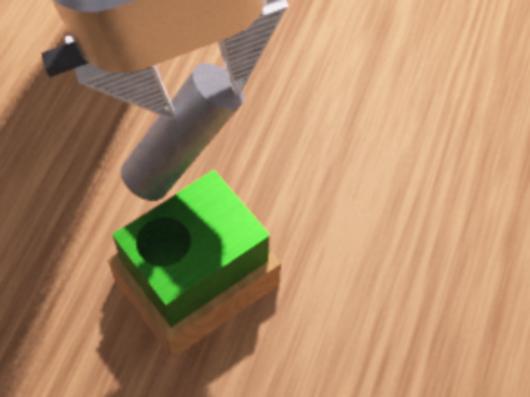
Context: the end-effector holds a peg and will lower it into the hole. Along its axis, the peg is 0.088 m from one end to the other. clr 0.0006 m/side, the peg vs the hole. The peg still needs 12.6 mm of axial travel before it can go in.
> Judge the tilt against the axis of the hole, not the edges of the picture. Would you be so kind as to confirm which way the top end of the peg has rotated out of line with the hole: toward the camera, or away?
Away
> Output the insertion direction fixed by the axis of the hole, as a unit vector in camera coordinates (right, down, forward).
[0.00, 0.47, 0.88]
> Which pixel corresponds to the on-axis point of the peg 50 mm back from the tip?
(184, 128)
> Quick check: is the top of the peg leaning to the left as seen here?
No.
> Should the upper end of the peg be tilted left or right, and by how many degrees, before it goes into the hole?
Left, 33.8 degrees
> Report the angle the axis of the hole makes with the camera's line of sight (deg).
27.4 deg
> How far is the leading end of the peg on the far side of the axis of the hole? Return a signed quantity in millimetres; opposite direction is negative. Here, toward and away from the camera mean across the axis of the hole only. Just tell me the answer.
+37.4
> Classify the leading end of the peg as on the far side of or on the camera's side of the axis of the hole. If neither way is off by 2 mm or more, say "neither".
Far side
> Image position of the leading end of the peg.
(144, 179)
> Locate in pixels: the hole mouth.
(163, 241)
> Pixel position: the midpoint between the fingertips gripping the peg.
(204, 102)
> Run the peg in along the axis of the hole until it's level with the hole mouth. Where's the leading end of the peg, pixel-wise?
(146, 189)
